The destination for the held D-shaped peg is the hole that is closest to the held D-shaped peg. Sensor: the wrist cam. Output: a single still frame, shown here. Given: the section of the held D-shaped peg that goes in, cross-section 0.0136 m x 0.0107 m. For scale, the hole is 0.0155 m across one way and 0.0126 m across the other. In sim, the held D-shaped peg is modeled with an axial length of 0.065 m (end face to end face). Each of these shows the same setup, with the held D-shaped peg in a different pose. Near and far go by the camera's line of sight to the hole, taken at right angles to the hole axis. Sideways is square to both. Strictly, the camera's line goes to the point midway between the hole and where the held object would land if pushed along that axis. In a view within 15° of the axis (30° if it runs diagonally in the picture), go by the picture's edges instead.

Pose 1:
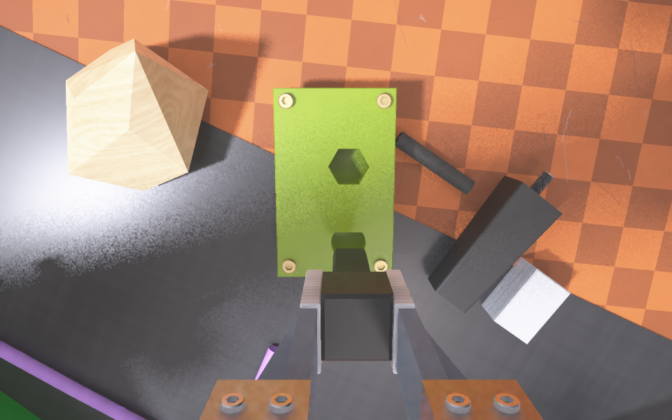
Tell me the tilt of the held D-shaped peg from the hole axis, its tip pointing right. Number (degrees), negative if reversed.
0
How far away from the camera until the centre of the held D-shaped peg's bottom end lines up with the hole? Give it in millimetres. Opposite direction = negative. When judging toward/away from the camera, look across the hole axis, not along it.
0.0
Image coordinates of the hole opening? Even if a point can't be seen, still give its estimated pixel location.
(348, 242)

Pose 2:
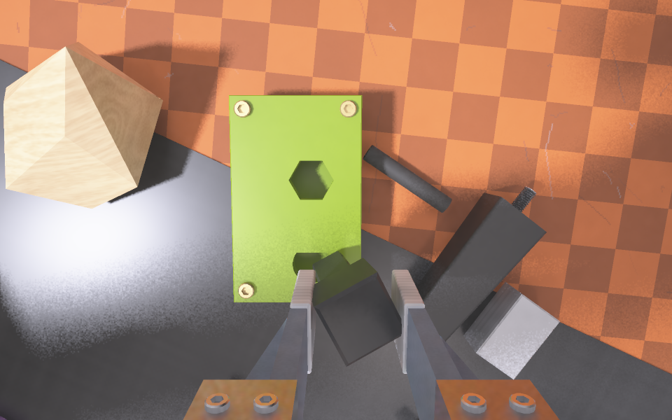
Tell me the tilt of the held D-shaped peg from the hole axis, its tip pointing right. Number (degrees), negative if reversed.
-9
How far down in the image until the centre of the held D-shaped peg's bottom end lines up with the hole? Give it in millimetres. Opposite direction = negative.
0.1
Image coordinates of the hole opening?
(311, 264)

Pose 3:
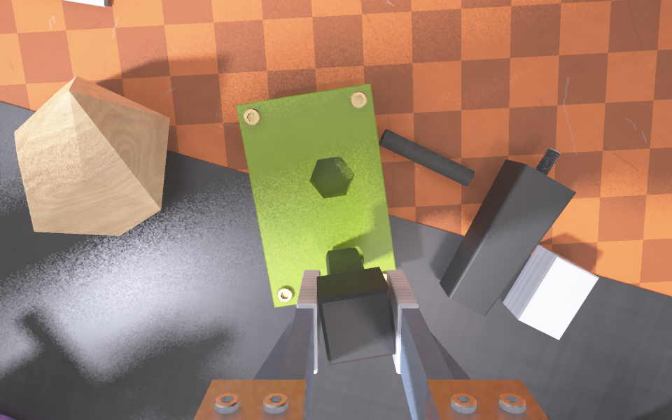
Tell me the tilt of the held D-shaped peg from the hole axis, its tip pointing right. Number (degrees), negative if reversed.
-3
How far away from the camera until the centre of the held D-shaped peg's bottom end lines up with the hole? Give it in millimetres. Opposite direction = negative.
1.6
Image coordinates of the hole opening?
(344, 259)

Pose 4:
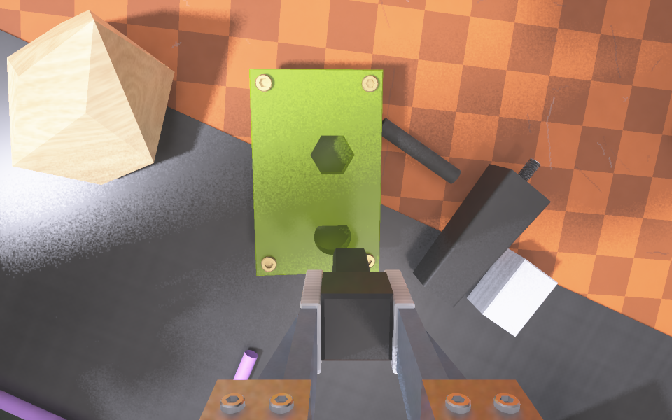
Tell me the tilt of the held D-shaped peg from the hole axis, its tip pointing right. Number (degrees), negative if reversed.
5
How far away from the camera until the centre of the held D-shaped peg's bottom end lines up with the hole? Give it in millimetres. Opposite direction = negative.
-7.8
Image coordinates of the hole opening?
(332, 236)

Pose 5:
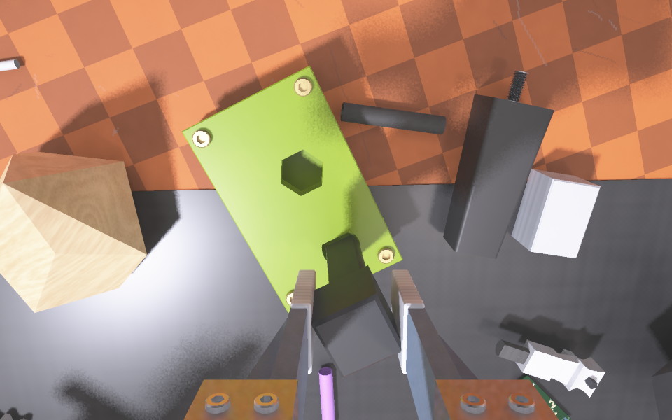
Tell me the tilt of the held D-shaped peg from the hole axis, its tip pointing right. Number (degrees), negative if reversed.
0
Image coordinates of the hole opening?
(341, 248)

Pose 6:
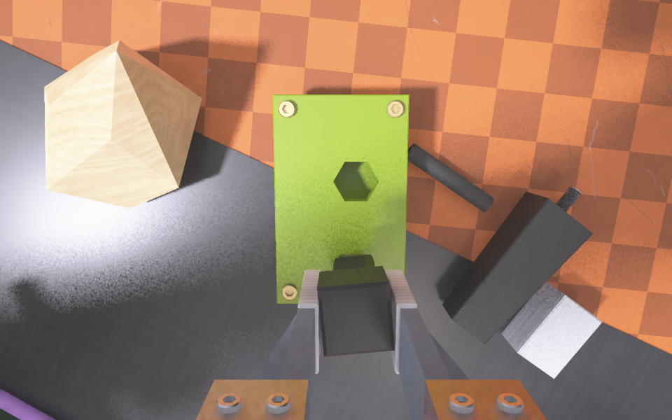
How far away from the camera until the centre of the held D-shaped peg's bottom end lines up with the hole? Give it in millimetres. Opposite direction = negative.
0.5
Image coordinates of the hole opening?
(355, 265)

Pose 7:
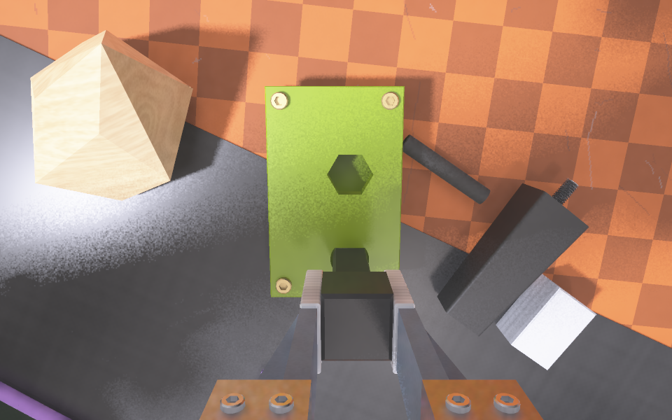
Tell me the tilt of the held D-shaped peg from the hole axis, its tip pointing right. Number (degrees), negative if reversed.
0
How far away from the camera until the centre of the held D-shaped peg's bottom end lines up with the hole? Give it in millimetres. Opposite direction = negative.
0.8
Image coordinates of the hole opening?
(349, 259)

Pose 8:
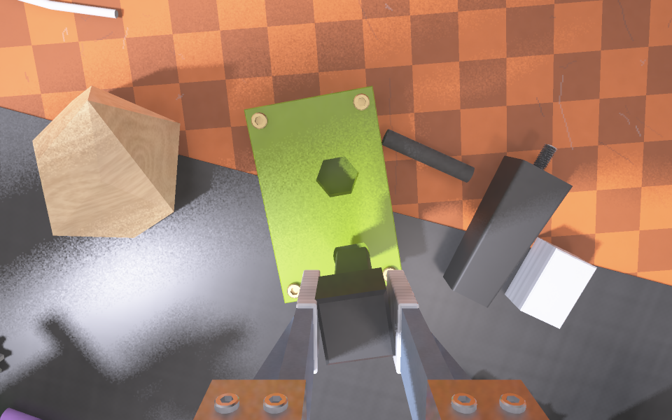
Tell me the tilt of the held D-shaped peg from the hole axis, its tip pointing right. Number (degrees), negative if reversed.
1
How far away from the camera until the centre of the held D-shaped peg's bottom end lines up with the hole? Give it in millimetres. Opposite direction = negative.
2.4
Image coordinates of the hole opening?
(351, 255)
